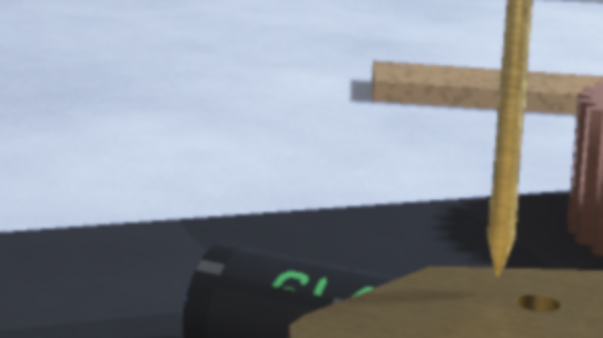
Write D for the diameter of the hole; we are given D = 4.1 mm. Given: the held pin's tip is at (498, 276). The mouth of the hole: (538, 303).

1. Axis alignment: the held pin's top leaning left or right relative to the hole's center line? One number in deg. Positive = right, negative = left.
0
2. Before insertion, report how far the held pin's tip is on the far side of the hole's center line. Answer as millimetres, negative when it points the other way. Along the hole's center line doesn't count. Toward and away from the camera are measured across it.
1.4
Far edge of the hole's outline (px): (538, 295)
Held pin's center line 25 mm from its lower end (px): (519, 9)
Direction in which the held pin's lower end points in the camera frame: [-0.07, 0.99, 0.08]
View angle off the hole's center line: 70°
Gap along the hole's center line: 1.6 mm
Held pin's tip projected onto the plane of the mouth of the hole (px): (496, 293)
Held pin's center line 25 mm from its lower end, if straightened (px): (519, 9)
